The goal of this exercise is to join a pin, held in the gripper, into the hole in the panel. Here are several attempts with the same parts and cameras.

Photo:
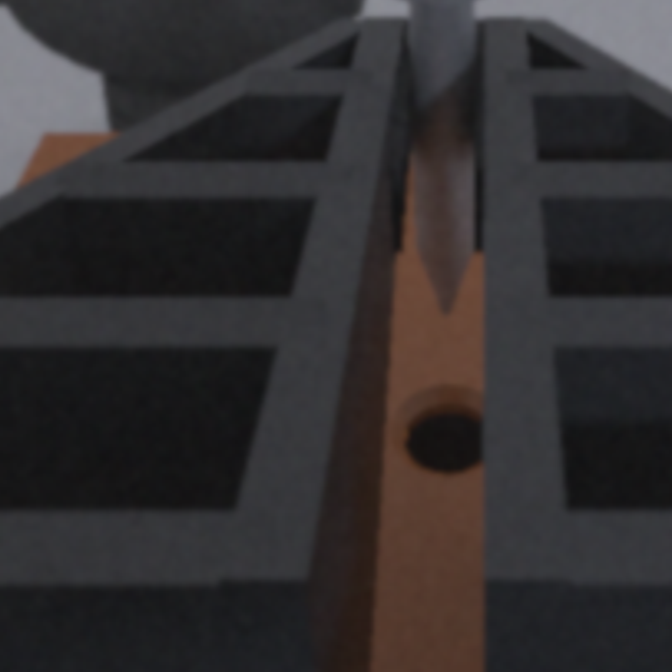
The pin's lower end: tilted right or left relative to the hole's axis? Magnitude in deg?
0 deg
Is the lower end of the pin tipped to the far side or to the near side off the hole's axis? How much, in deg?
0 deg
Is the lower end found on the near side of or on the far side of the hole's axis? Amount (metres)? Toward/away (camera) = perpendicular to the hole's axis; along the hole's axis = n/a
0.000 m
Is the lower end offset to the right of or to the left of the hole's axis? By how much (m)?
0.000 m
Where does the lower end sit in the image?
[446, 312]
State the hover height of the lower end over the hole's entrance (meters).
0.013 m

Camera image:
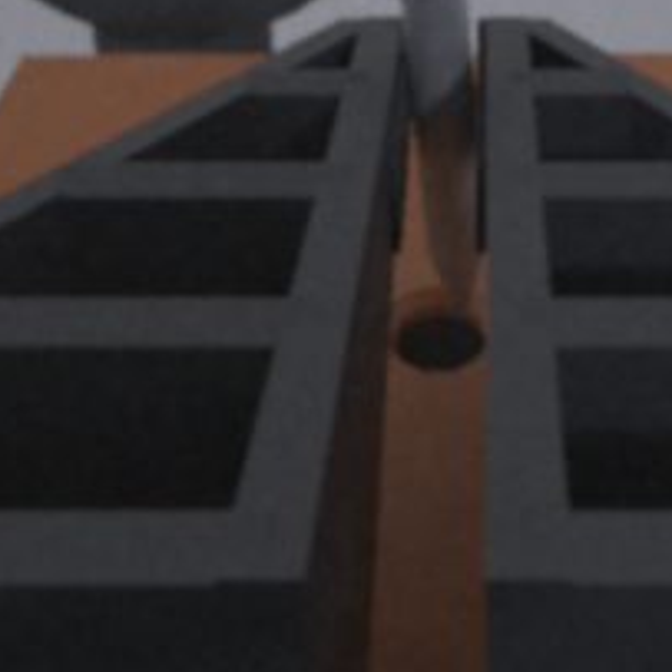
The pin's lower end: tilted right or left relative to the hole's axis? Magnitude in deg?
right, 3 deg
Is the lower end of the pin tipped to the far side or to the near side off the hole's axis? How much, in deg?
near side, 2 deg
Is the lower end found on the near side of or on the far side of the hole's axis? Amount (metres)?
0.000 m
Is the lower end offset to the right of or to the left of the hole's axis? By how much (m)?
right, 0.002 m
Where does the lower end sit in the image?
[462, 316]
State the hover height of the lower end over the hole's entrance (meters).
0.001 m

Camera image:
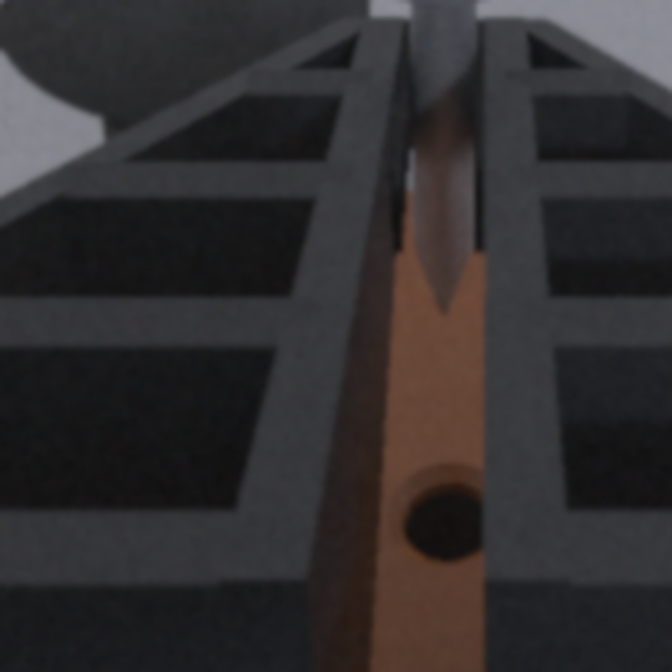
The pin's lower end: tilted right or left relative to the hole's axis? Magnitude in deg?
left, 2 deg
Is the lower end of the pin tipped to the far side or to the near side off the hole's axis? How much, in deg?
0 deg
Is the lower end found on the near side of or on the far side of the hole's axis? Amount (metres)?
far side, 0.007 m
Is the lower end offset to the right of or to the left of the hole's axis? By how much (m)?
right, 0.001 m
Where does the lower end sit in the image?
[443, 312]
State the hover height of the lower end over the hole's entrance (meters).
0.015 m

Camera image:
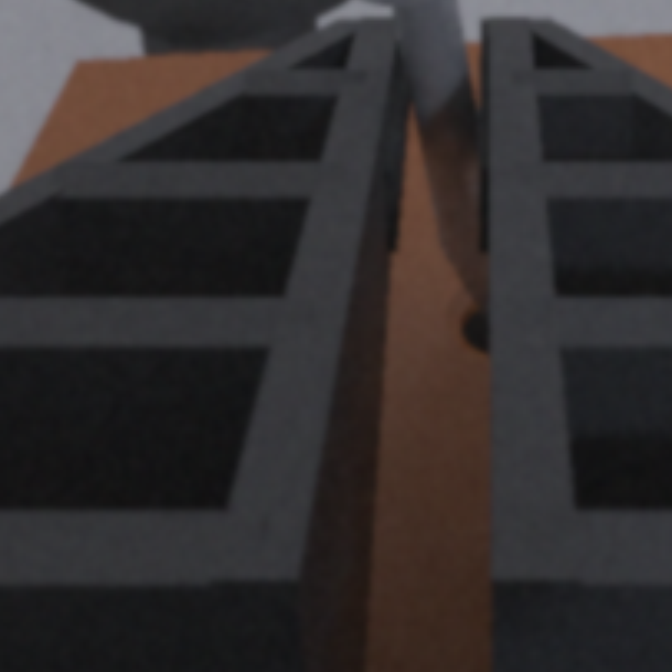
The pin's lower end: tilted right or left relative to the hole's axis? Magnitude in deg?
right, 5 deg
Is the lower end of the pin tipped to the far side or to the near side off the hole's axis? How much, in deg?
0 deg
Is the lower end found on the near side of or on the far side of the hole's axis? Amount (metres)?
0.000 m
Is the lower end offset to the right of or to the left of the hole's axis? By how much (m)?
left, 0.002 m
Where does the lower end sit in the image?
[484, 311]
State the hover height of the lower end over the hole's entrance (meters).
0.000 m

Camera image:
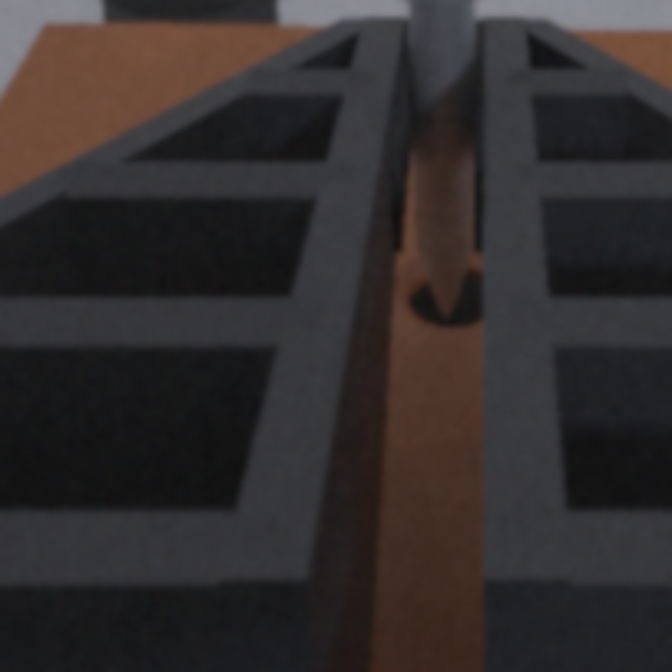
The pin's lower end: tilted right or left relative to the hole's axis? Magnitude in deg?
0 deg
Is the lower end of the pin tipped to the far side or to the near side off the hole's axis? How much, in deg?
0 deg
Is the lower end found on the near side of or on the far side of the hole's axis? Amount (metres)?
near side, 0.004 m
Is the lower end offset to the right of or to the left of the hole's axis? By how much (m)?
left, 0.001 m
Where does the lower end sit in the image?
[446, 312]
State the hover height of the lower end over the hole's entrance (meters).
0.001 m

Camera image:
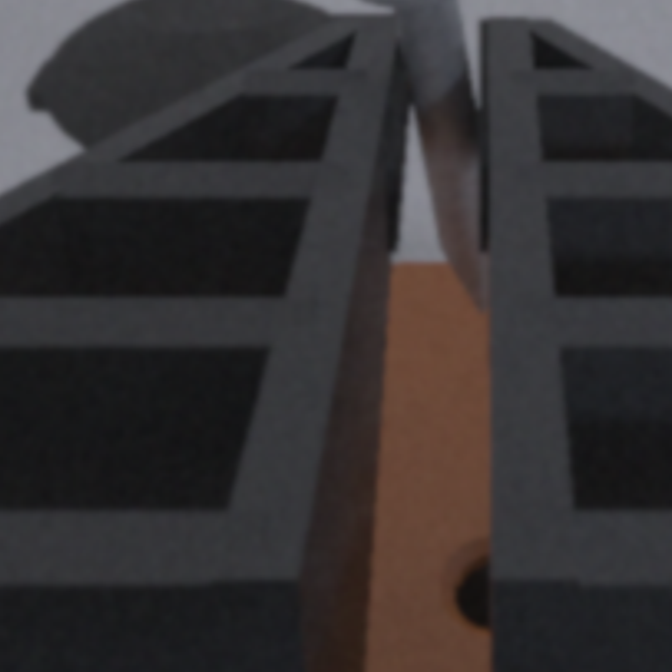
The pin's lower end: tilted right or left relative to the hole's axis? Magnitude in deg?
right, 5 deg
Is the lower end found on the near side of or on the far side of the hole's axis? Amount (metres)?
far side, 0.004 m
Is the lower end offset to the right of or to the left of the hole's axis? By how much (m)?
0.000 m
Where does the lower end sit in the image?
[482, 310]
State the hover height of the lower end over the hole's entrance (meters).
0.027 m

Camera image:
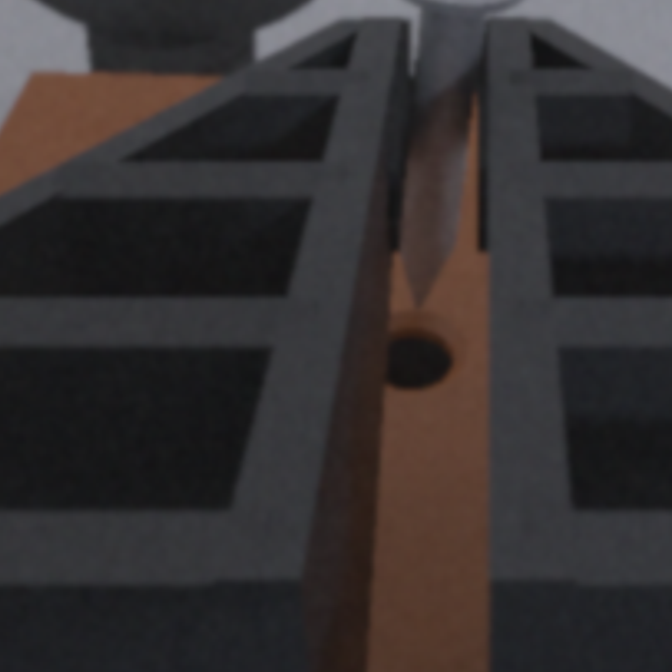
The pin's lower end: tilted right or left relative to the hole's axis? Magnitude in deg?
left, 5 deg
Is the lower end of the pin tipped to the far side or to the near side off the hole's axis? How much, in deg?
far side, 2 deg
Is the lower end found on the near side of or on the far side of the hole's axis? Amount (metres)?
near side, 0.007 m
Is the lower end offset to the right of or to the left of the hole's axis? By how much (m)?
right, 0.001 m
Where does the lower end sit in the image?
[418, 305]
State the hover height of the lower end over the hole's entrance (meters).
0.012 m
